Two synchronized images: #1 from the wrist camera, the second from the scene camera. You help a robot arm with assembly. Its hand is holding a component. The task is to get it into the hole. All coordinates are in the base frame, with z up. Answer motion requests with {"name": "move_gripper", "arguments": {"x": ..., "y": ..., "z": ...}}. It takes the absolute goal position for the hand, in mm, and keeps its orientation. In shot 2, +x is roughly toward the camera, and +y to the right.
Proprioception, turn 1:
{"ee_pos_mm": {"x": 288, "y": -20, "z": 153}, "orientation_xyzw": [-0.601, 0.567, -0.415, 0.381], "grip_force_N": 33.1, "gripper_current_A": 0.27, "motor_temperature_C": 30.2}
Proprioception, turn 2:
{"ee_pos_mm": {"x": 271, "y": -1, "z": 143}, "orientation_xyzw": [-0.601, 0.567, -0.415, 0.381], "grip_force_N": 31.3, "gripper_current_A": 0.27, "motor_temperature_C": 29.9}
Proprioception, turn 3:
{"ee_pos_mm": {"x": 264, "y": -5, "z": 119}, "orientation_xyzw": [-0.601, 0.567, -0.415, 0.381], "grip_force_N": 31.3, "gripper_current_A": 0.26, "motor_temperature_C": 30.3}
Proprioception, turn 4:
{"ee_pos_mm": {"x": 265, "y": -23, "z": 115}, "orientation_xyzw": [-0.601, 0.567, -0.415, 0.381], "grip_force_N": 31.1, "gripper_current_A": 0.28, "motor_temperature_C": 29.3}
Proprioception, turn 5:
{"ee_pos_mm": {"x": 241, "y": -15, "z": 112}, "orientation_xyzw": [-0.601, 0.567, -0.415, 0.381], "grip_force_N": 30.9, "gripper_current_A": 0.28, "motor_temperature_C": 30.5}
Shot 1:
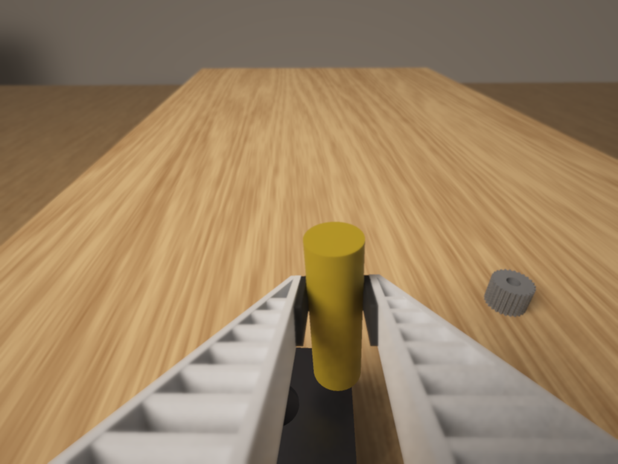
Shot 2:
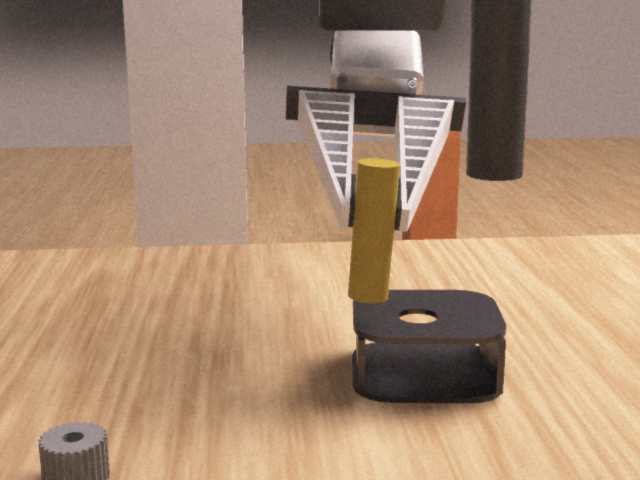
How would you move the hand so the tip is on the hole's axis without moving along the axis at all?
{"name": "move_gripper", "arguments": {"x": 233, "y": 7, "z": 112}}

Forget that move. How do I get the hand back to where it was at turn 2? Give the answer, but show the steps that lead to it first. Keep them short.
Now at {"x": 241, "y": -15, "z": 112}
Move by {"x": 30, "y": 14, "z": 31}
x: 241 + 30 = 271
y: -15 + 14 = -1
z: 112 + 31 = 143
So: {"name": "move_gripper", "arguments": {"x": 271, "y": -1, "z": 143}}
